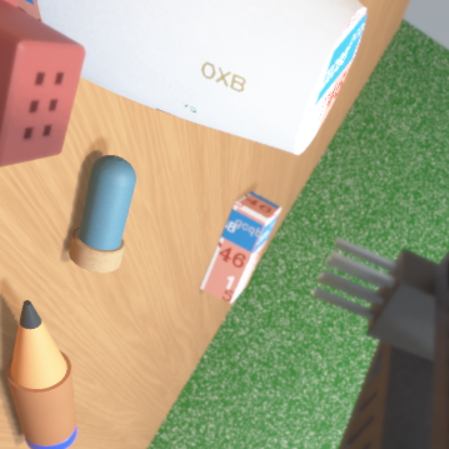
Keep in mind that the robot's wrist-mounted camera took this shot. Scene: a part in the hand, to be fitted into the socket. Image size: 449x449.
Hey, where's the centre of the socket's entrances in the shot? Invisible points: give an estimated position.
(45, 106)
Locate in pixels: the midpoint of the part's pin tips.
(325, 267)
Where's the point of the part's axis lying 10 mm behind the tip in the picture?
(388, 293)
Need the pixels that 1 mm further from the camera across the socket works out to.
5.0
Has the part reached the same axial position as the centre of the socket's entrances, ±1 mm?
no
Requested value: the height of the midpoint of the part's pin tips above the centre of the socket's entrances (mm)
39 mm
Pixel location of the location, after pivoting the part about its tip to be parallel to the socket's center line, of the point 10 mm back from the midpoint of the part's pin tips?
(387, 300)
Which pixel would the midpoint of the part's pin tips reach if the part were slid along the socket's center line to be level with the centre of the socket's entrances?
(42, 115)
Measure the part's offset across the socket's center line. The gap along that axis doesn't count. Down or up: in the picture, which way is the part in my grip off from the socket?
down
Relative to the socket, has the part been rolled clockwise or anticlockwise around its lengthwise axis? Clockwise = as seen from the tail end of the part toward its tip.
anticlockwise
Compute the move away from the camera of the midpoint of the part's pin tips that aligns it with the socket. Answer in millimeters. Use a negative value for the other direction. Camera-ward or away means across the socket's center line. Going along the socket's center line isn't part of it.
0
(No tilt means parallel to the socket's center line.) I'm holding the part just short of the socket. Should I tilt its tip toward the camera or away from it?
Away from the camera.
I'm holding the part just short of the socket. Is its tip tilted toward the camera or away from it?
Toward the camera.
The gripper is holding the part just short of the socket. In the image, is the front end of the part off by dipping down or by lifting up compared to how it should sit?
down
